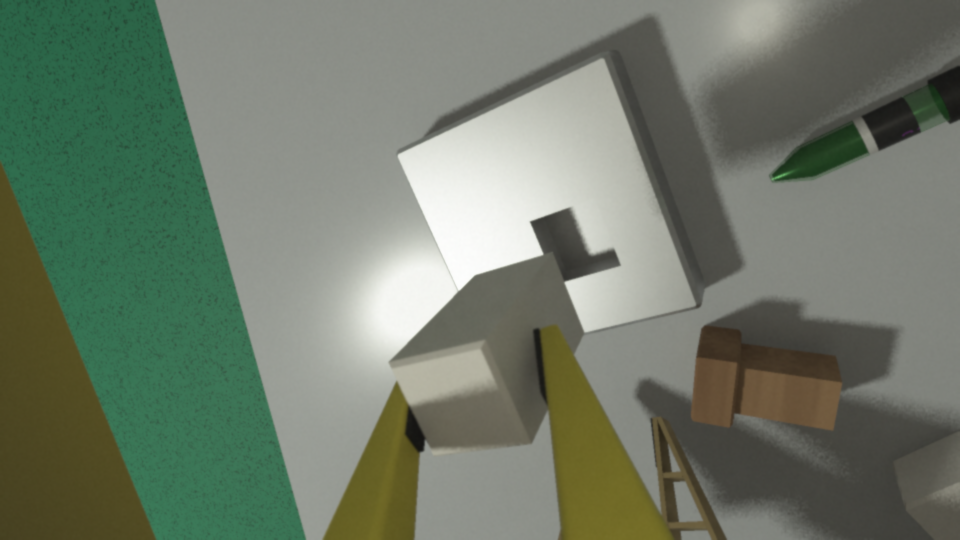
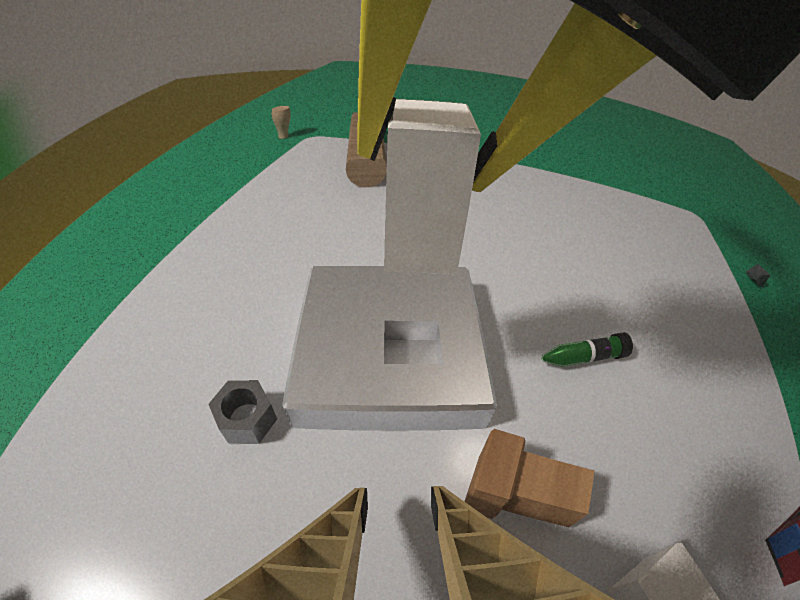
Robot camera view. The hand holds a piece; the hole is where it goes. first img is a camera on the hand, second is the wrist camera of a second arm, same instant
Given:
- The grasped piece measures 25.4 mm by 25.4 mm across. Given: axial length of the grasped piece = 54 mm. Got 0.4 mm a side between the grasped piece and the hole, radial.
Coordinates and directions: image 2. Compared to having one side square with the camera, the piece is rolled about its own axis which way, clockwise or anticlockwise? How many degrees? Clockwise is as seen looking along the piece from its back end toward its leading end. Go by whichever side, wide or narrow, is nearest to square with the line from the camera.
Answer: Anticlockwise, 5°
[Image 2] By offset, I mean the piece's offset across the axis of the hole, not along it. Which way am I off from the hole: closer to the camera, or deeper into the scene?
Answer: Closer to the camera.
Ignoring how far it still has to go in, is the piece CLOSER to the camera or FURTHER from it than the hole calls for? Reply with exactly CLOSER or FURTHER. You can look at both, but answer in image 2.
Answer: CLOSER
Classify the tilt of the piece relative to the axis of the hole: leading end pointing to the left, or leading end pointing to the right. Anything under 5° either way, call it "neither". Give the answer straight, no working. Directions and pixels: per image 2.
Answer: neither
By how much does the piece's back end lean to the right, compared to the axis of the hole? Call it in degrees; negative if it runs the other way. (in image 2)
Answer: 1
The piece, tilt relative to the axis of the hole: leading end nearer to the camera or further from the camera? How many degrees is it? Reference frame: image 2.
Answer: Further, 2°
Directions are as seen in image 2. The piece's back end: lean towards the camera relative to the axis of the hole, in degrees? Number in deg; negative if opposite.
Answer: 2
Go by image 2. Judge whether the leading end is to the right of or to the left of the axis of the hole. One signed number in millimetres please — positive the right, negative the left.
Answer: 0
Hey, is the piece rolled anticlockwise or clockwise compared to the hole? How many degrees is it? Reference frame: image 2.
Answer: Clockwise, 2°
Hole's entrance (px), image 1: (574, 243)
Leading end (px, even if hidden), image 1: (529, 301)
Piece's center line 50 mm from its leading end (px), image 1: (463, 395)
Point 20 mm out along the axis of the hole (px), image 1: (559, 261)
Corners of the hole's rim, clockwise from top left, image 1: (529, 221), (594, 198), (621, 265), (555, 284)
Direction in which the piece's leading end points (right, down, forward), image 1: [0.36, -0.37, 0.85]
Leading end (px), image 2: (419, 252)
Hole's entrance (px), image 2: (412, 341)
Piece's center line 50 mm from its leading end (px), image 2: (431, 124)
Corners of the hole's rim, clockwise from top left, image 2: (384, 320), (438, 320), (443, 363), (383, 363)
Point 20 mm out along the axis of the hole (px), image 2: (414, 310)
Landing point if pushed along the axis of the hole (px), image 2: (412, 342)
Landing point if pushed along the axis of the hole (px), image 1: (575, 245)
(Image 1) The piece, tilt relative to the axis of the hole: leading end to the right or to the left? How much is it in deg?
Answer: Left, 2°
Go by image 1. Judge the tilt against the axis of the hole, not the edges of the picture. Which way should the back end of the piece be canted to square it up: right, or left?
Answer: It should be canted left.
